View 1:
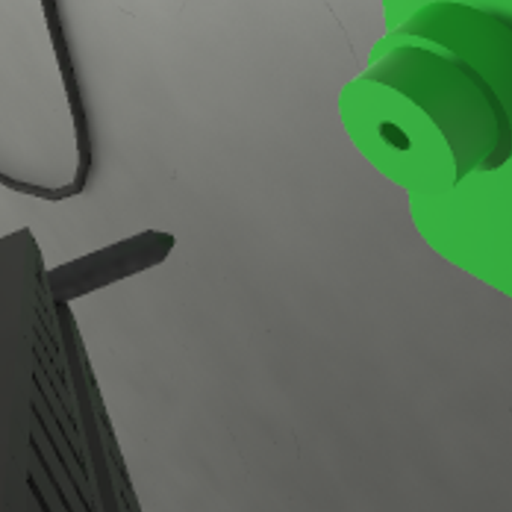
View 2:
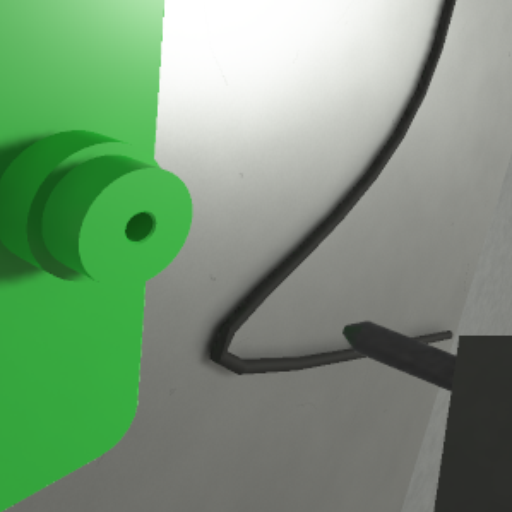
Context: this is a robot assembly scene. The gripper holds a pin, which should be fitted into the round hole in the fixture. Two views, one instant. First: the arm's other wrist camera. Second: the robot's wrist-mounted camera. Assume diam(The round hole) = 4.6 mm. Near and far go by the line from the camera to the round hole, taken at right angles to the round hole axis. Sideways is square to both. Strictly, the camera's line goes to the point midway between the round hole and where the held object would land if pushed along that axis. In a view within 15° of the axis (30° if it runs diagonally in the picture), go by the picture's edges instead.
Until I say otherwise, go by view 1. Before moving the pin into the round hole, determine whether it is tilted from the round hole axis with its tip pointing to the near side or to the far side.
Near side
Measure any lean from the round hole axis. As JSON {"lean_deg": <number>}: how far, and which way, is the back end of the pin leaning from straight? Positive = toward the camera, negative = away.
{"lean_deg": -3}
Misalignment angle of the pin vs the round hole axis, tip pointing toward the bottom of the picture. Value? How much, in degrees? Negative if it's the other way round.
15
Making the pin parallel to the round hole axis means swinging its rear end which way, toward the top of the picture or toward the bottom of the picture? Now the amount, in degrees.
Down, 15°
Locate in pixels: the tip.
(173, 238)
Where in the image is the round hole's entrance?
(394, 137)
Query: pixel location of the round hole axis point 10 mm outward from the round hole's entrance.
(346, 177)
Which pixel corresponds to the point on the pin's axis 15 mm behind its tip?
(67, 281)
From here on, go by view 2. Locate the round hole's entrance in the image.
(140, 227)
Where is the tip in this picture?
(344, 329)
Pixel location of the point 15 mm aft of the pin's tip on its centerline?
(447, 371)
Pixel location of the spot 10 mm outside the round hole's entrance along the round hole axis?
(185, 246)
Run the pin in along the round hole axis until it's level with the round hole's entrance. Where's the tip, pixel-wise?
(170, 251)
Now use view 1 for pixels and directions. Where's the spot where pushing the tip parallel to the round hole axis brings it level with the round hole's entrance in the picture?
(356, 92)
